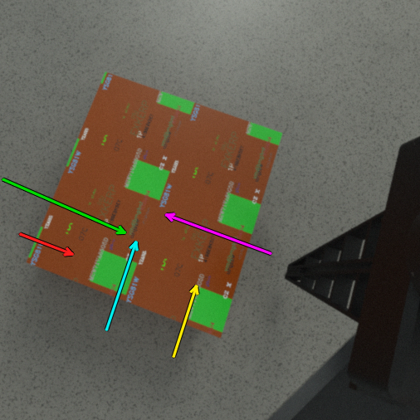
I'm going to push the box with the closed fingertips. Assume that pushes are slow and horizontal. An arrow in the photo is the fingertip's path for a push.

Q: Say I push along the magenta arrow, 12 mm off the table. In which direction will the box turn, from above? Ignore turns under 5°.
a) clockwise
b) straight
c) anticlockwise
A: b
